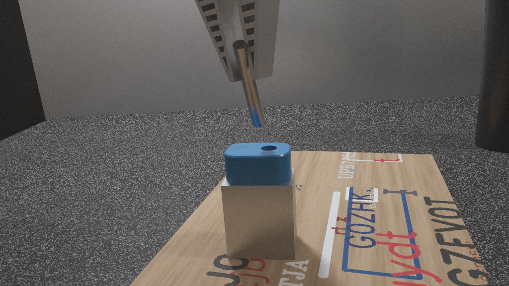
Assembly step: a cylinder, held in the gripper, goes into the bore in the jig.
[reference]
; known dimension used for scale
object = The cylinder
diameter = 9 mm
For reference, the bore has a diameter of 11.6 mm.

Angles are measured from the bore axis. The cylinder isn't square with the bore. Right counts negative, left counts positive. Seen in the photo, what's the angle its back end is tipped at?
6°
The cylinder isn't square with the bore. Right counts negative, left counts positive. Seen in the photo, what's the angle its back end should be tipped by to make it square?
-6°
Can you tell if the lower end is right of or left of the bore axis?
left
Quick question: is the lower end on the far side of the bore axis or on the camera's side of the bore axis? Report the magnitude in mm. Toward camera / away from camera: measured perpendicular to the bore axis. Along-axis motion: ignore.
Unclear from this view: probably between 3.0 mm to the camera's side and 7.0 mm to the far side. I'd look again from closer, or from another side.
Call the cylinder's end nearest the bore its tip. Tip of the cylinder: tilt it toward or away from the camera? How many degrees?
Toward, 32°
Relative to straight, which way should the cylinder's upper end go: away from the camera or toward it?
Its upper end should go away from the camera.
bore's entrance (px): [268, 148]
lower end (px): [258, 122]
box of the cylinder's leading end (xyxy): [252, 117, 264, 127]
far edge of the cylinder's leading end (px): [257, 118]
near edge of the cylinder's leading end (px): [259, 127]
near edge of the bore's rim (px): [269, 150]
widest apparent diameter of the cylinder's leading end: 13 px
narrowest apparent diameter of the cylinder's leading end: 9 px
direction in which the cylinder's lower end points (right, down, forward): [0.17, 0.64, 0.75]
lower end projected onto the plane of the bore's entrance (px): [259, 146]
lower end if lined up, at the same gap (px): [267, 123]
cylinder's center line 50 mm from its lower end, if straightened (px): [254, 51]
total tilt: 32 degrees
